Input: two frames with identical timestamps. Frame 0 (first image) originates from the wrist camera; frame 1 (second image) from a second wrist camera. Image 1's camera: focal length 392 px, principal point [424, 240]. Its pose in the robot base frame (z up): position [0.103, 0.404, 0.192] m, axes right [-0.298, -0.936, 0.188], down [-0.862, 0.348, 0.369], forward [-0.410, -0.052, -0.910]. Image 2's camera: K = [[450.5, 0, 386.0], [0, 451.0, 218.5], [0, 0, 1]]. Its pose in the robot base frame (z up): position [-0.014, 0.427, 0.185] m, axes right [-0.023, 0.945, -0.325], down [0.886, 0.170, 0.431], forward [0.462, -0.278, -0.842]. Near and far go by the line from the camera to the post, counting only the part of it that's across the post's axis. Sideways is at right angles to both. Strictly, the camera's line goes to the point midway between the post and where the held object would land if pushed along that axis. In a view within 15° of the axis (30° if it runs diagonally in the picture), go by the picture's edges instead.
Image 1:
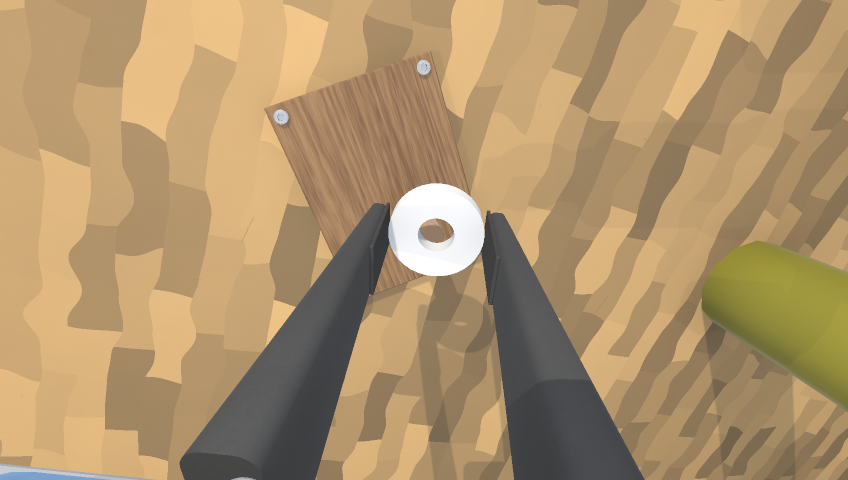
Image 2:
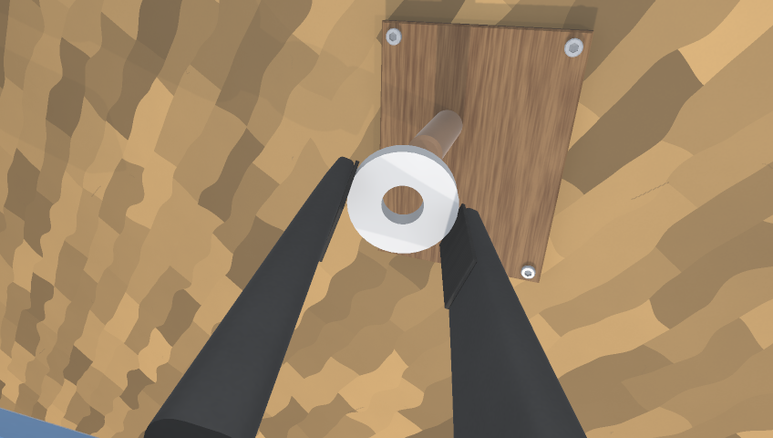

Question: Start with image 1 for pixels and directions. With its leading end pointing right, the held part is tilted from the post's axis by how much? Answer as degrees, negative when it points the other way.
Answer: 15

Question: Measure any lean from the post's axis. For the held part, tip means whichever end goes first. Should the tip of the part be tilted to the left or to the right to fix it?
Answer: The tip should be tilted to the left.

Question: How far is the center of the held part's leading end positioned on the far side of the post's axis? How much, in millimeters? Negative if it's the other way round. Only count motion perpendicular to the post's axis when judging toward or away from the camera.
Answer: -9.3

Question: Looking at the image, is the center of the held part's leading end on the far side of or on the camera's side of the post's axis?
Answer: Camera's side
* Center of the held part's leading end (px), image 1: [436, 227]
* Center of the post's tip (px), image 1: [430, 238]
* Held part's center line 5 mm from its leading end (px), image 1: [436, 233]
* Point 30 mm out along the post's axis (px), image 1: [448, 270]
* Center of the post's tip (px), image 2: [423, 153]
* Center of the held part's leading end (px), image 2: [403, 196]
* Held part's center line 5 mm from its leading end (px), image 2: [402, 202]
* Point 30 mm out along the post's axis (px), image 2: [396, 187]
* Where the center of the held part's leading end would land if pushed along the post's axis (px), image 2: [415, 180]
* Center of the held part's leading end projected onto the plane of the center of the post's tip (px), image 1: [429, 215]
